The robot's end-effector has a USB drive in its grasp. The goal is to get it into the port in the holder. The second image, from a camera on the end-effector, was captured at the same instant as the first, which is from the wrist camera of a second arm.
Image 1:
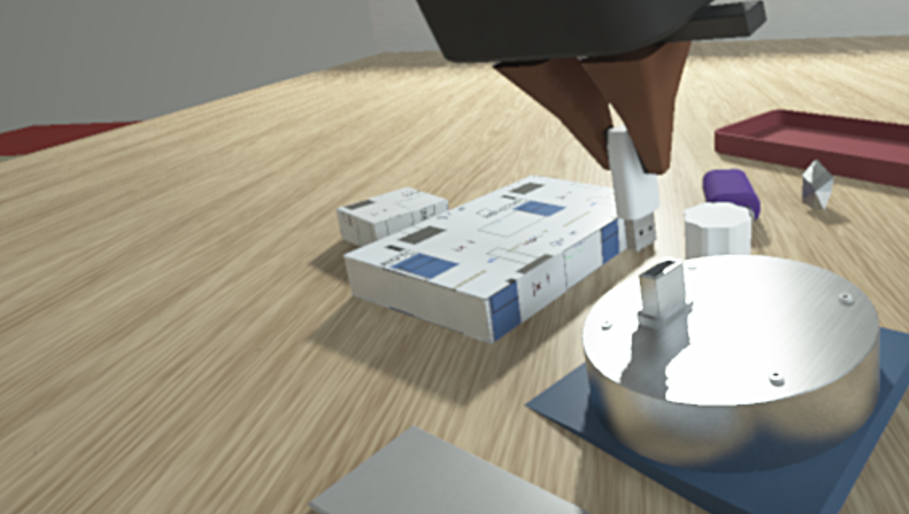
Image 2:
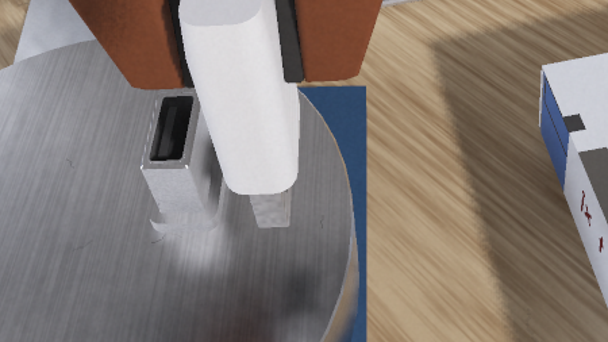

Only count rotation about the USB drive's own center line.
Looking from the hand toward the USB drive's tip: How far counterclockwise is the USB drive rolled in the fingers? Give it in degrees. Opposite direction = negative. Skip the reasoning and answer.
0
